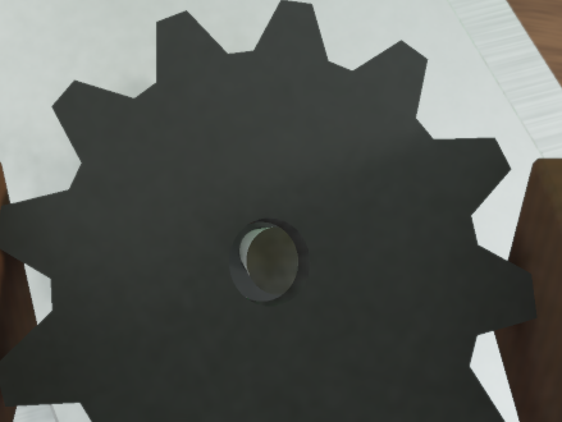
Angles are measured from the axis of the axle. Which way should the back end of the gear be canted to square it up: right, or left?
It should be canted left.
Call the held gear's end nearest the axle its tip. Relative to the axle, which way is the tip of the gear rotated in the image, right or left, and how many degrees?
Left, 2 degrees
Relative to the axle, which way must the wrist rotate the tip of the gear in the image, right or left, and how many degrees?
Right, 2 degrees
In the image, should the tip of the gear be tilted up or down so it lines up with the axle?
up
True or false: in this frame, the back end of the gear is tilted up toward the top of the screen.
True
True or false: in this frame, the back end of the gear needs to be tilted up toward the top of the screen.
False
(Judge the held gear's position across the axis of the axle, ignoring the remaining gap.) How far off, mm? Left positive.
2.1 mm
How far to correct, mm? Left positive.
-2.1 mm
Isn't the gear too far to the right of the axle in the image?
No
